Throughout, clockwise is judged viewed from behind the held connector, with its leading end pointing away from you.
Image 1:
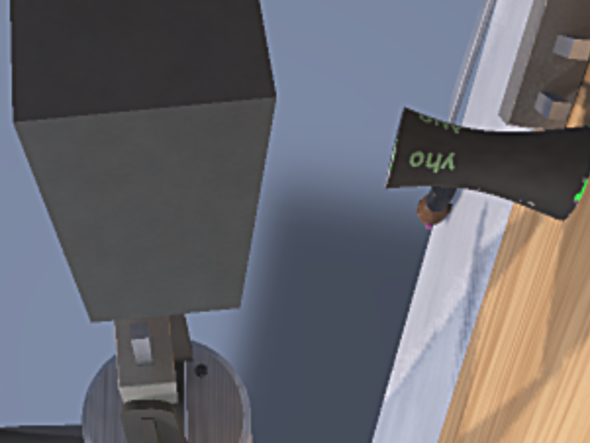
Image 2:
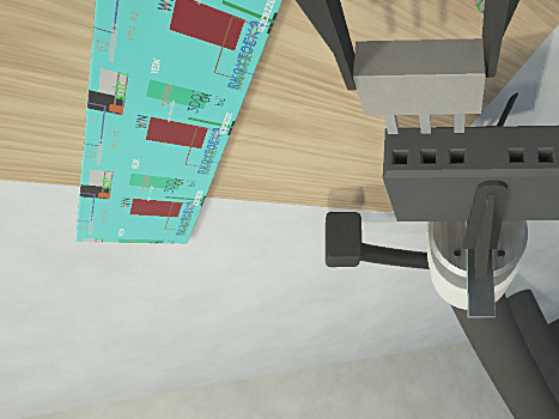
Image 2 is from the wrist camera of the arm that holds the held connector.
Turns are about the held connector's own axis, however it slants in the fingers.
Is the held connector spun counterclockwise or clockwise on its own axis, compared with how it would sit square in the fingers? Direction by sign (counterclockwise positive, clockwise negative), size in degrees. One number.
-5
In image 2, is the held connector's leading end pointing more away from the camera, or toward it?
Away
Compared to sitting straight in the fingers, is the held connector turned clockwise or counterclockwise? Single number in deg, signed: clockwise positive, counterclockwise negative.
5
